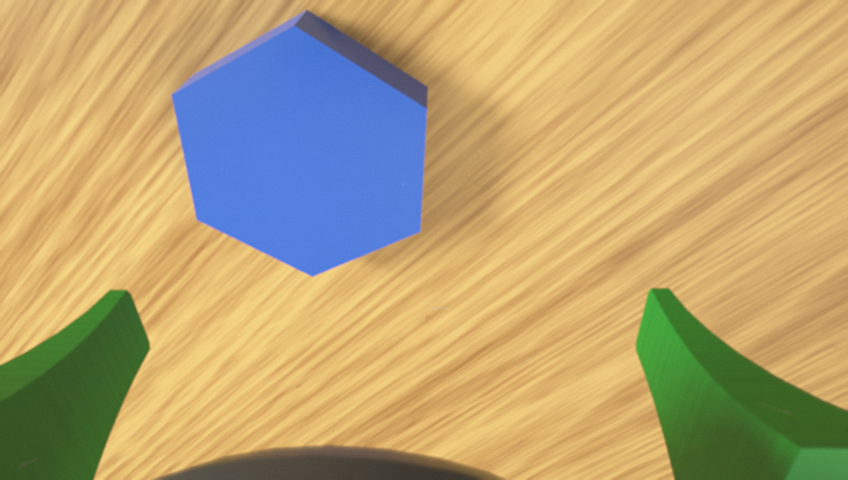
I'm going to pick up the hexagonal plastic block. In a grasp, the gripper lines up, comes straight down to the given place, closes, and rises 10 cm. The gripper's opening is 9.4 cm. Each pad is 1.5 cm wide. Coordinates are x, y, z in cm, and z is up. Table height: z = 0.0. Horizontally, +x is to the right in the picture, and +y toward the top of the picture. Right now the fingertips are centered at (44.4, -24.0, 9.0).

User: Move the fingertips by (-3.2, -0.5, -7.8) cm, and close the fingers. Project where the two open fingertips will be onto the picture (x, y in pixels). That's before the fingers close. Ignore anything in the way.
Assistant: (151, 157) and (457, 155)

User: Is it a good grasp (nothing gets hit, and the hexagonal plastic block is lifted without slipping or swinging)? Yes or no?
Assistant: Yes

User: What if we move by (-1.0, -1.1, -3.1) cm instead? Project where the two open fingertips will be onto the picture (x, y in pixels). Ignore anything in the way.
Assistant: (166, 266) and (553, 264)

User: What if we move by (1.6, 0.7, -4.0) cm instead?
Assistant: (271, 184) and (669, 181)

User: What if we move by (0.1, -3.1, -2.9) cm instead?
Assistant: (223, 333) and (585, 333)

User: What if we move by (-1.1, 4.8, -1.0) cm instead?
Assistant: (18, 44) and (617, 35)

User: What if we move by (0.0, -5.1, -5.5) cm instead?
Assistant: (258, 323) and (556, 323)

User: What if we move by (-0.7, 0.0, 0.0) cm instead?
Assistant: (105, 317) and (605, 317)
